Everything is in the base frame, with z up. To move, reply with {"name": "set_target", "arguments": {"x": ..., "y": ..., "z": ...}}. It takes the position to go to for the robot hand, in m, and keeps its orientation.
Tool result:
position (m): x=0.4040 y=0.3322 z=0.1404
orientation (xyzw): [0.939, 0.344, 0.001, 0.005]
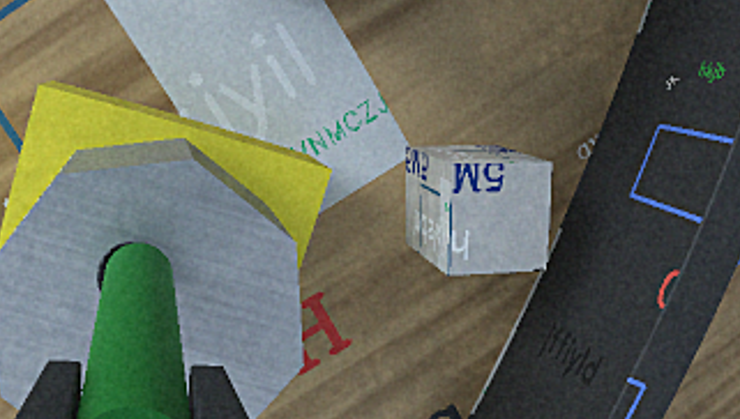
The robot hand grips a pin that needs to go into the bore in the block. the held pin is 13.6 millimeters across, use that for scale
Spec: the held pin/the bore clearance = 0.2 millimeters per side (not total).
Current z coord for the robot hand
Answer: 0.1404
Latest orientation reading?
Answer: [0.939, 0.344, 0.001, 0.005]
